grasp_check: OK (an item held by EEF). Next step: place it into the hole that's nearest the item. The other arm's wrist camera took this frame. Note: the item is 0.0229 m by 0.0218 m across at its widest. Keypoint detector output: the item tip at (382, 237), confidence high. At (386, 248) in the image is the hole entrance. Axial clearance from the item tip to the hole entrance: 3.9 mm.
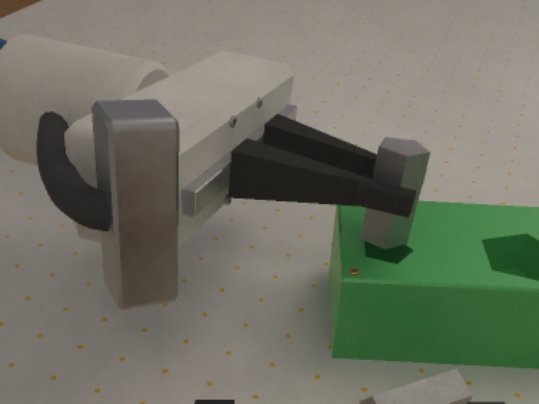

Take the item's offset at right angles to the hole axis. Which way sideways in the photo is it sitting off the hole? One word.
left

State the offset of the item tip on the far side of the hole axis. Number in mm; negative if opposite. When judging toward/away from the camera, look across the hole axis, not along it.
3

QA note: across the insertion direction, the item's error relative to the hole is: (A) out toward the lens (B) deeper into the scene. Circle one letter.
B

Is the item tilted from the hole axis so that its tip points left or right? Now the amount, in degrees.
left, 3°

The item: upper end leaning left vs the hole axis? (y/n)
no

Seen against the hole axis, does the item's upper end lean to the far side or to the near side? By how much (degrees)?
far side, 6°

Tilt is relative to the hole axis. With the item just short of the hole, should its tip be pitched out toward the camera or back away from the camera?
Back away from the camera

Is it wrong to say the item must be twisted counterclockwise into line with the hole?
No
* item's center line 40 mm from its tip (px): (401, 155)
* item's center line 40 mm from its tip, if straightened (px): (396, 158)
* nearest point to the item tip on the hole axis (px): (387, 242)
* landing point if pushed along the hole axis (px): (381, 244)
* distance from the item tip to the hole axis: 4 mm
